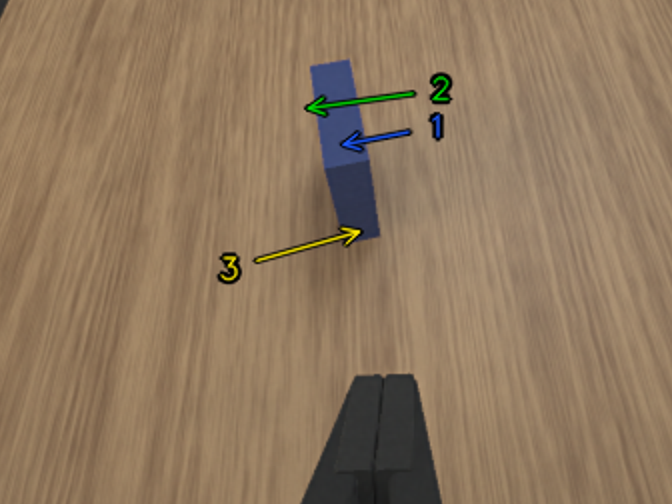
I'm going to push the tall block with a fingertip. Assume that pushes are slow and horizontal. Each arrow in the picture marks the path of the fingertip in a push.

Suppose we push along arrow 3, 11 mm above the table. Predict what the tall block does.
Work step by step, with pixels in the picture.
The push goes from (256, 260) to (359, 231).
In the picture, it goes mostly right.
The center of mass is at (346, 155). Projected to the push's height, it's at (352, 184).
The push's line passes below the center of mass.
Pushing right, below the center of mass, turns it counterclockwise.
Answer: It slides, and turns counterclockwise by about 20° (seen from above).
